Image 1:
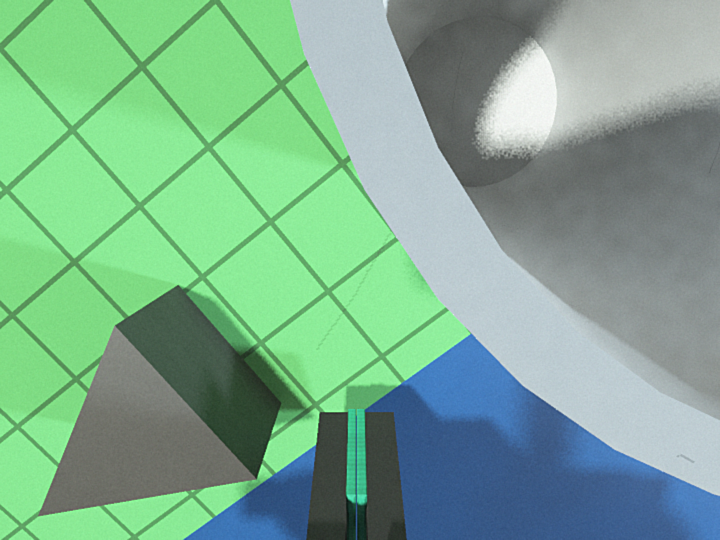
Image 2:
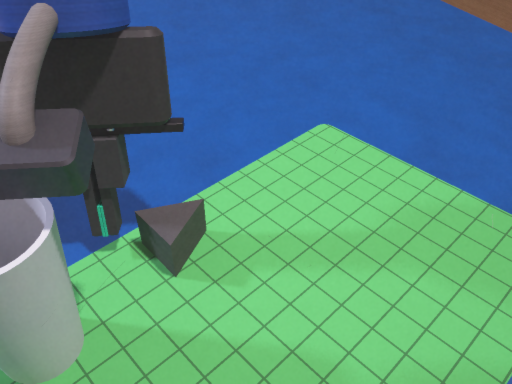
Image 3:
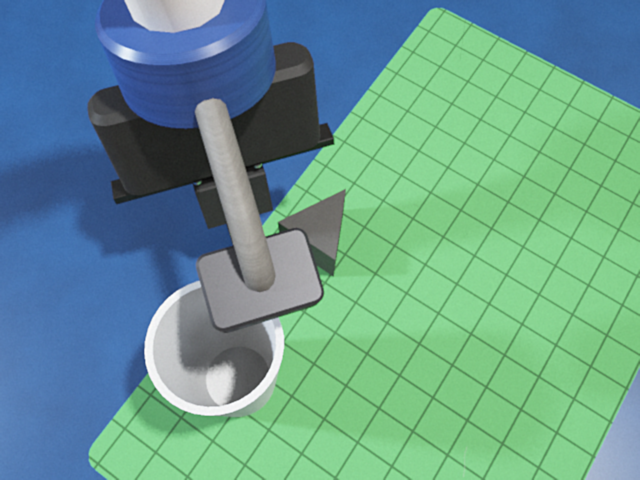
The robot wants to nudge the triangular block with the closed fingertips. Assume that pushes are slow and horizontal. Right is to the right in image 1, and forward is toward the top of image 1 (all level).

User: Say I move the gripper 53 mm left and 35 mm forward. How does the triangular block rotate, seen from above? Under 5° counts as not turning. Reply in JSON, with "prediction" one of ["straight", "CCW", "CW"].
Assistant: {"prediction": "CCW"}

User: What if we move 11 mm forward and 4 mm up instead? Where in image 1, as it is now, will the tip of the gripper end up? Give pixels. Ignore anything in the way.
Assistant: (356, 401)
